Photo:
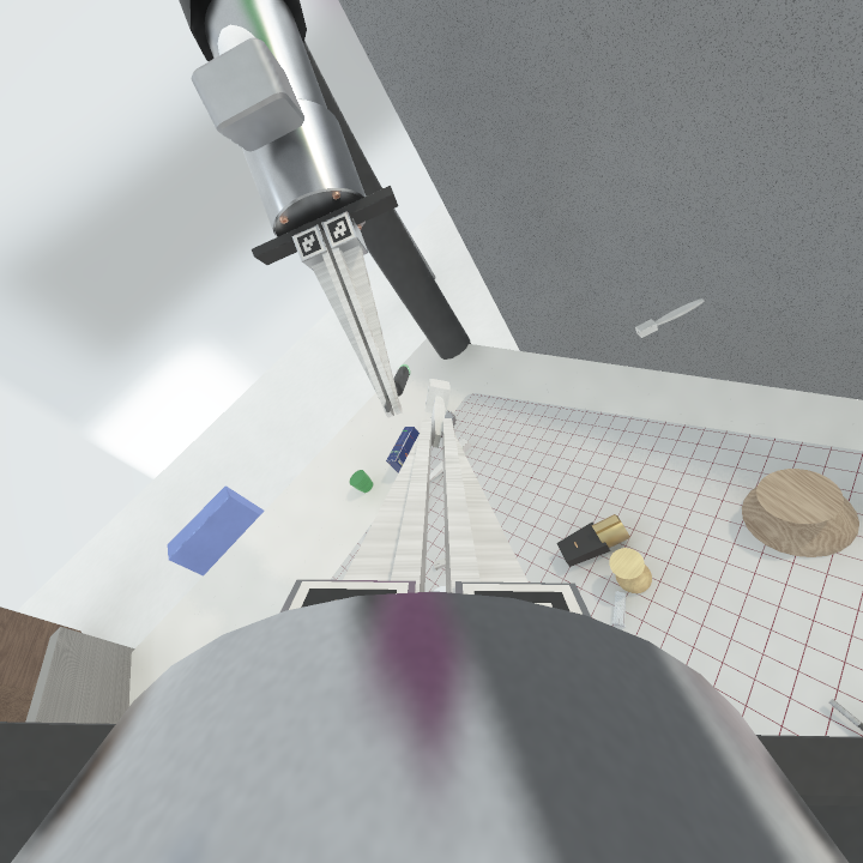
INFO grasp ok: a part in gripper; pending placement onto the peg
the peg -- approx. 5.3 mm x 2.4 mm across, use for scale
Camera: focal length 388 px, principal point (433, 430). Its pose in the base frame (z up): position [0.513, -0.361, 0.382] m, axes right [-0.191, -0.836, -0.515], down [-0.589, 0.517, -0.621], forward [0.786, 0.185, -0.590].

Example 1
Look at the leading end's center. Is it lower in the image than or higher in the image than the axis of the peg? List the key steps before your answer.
Leading end at (437, 391), peg at (386, 408)
Gap along the axis ≈ 0.7 mm
Pushed straight on, it lands at (437, 391)
Its miss has a component of 17.2 px toward the top of the picture
Scale that way ≈ 1.63 px/mm
Offset = 17.2 / 1.63 = 10.6 mm
Final answer: Higher

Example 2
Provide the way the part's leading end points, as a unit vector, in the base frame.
[0.93, 0.00, -0.37]

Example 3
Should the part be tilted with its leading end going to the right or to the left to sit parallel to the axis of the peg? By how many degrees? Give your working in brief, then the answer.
Leading end at (437, 391)
50 mm back along its center line: (437, 416)
If it were straight, that would be at (437, 416)
The difference has a component of 0.0 px to the left
At about 2.14 px/mm, that's 0.0 / 2.14 = 0.0 mm
Its rear end leans asin(0.0 / 50) = 0° that way
Final answer: 0°

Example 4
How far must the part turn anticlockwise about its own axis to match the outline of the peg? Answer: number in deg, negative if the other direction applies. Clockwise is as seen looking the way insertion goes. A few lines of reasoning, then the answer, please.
Across its leading end, its midline runs from (427, 390) to (447, 393)
Matched to the peg, that would run from (428, 395) to (446, 388)
So it's rolled about 32° clockwise
Final answer: +32

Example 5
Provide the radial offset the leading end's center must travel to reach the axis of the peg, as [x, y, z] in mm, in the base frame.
[2.9, 31.2, 7.4]

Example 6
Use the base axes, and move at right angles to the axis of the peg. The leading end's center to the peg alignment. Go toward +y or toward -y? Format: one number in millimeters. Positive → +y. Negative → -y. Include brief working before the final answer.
Move to the right ≈ -30.5 mm, along [-0.20, -0.84, -0.51]
Move toward the bottom of the picture ≈ 10.5 mm, along [-0.31, 0.55, -0.78]
y: -30.5 × -0.84 + 10.5 × 0.55 = 31.4 mm
Final answer: +31.4

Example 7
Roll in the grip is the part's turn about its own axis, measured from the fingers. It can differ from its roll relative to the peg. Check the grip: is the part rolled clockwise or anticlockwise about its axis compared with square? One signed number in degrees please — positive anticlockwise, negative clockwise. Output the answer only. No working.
-10

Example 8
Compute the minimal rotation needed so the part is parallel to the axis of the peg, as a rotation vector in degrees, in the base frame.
[0, 0, 0]
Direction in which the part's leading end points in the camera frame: [0.01, -0.32, 0.95]
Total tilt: 0°
